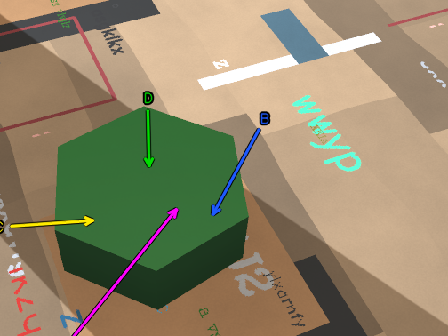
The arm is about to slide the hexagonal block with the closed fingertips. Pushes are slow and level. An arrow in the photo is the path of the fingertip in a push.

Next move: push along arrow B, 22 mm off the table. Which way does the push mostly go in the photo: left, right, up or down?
down

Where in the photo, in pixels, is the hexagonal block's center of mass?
(150, 202)

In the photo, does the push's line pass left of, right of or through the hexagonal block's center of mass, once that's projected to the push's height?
Right of it

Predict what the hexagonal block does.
It slides, and turns clockwise by about 30° (seen from above).
